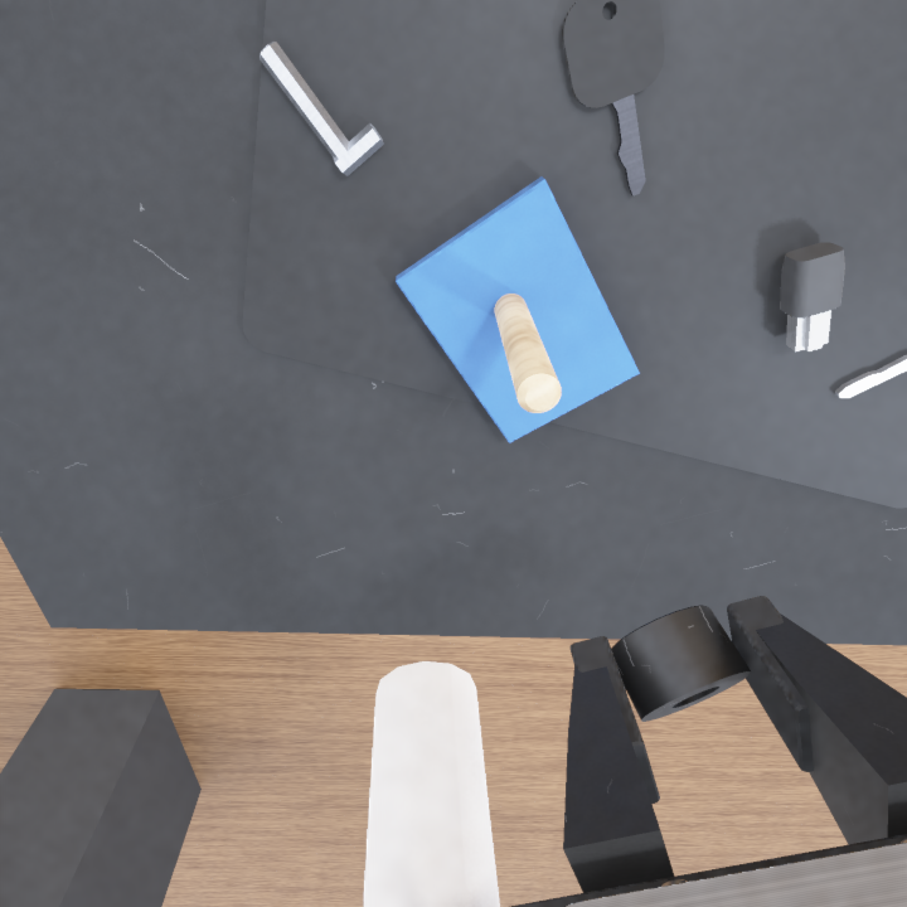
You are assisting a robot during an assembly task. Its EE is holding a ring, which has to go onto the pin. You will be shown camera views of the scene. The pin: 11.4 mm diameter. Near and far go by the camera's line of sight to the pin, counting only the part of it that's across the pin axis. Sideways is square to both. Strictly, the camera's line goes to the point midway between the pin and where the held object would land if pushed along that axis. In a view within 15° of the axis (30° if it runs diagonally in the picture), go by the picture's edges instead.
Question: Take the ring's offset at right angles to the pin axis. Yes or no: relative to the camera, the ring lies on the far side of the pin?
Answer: Yes
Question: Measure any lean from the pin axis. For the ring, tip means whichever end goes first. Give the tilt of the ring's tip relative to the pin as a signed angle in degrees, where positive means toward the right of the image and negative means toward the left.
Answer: -8°
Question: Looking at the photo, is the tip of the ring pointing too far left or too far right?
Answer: It's pointing too far left.
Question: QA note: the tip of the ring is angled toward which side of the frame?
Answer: Left
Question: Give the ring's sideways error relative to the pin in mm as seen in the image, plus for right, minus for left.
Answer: +6.4 mm
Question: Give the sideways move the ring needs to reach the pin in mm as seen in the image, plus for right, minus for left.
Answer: -6.4 mm
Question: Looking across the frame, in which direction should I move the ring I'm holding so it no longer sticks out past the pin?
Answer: To the left.
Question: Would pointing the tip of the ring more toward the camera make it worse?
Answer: Yes
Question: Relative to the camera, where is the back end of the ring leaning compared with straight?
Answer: Away from the camera
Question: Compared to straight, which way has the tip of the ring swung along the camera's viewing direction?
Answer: Toward the camera
